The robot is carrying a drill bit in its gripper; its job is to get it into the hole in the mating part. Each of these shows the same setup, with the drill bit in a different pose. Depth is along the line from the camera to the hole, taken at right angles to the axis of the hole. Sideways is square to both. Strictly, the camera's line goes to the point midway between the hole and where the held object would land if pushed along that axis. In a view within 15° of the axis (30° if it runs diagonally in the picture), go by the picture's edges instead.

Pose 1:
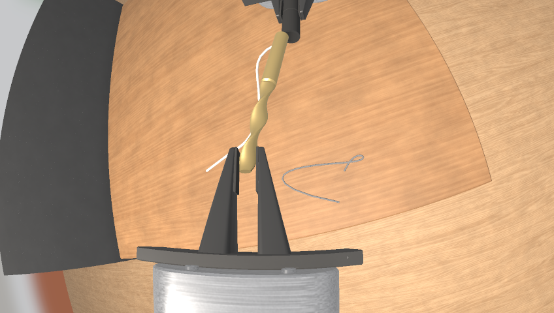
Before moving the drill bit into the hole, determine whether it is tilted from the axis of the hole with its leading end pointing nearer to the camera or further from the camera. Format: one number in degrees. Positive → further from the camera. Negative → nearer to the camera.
1
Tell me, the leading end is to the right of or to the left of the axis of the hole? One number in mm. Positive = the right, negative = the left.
-5
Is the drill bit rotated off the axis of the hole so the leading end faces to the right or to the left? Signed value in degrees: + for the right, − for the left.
8
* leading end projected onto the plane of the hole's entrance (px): (282, 33)

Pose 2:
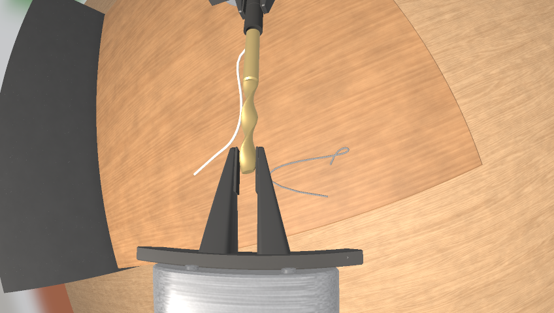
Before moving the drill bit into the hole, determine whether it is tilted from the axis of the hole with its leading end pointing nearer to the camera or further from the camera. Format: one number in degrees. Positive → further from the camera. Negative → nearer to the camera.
0
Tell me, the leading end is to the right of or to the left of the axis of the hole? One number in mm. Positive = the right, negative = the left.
0
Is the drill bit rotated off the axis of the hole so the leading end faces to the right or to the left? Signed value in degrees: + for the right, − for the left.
0
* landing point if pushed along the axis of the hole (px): (253, 31)

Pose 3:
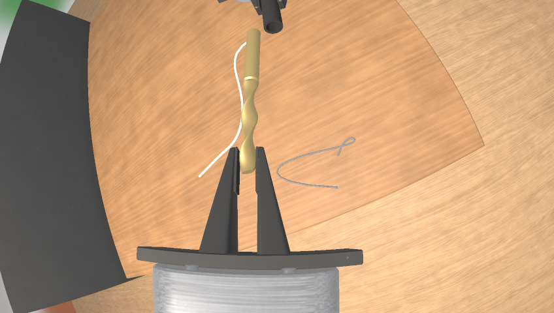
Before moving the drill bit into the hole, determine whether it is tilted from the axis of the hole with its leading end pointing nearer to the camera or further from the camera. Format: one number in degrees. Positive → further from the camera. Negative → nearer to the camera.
1
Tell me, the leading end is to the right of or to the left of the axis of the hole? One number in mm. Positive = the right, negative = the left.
-13
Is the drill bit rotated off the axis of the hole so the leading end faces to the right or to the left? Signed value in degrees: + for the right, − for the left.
5
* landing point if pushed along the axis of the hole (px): (253, 31)

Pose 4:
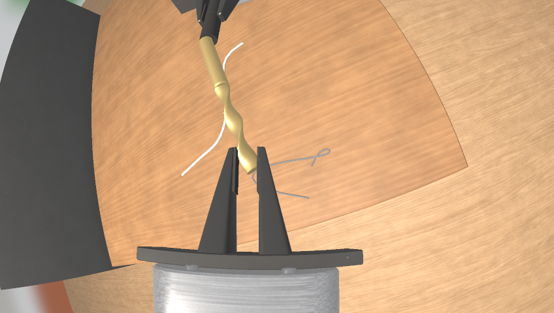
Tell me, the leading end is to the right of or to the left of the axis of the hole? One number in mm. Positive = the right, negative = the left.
-2
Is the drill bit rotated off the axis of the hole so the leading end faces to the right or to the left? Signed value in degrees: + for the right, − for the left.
-20
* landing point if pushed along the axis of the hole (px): (206, 35)

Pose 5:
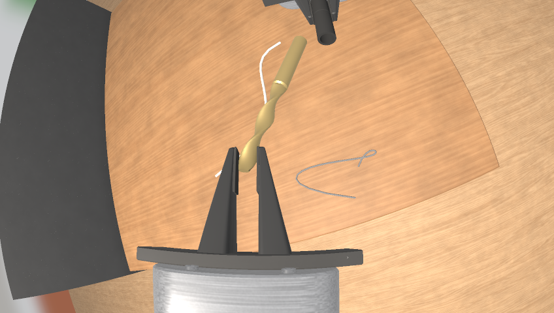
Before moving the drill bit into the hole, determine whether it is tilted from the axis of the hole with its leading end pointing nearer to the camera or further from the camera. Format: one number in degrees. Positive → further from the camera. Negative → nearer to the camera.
7
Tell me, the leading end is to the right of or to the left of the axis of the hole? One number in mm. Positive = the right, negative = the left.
-17
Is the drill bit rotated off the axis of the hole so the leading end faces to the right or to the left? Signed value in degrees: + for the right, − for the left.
19
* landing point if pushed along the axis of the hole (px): (300, 38)

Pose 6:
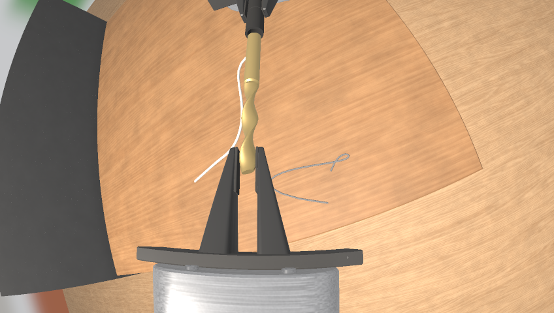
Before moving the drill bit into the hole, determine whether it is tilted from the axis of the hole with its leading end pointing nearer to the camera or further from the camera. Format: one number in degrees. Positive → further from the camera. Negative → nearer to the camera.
0
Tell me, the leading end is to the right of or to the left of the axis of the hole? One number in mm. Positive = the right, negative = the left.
0
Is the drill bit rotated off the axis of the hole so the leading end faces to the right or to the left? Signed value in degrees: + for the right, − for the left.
0
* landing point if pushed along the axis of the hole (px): (254, 33)

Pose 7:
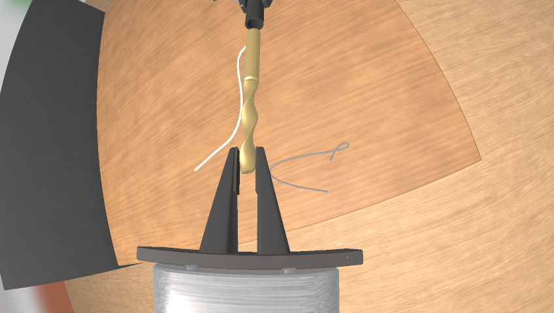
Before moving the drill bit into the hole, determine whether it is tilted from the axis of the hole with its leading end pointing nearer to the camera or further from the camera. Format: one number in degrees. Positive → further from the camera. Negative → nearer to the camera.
0
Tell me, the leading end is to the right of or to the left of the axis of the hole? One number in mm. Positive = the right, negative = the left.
0
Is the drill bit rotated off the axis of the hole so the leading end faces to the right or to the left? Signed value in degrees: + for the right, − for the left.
0
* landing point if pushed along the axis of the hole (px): (254, 24)

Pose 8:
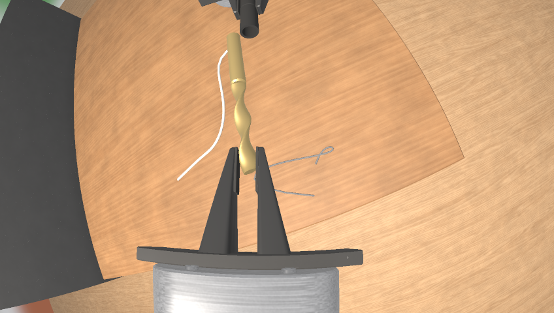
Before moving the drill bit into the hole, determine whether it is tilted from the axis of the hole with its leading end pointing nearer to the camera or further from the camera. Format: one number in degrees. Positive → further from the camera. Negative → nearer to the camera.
1
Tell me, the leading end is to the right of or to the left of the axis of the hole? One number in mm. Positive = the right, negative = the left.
-10
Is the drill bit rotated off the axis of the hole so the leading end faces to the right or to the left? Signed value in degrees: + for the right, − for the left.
-5
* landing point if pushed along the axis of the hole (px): (233, 35)
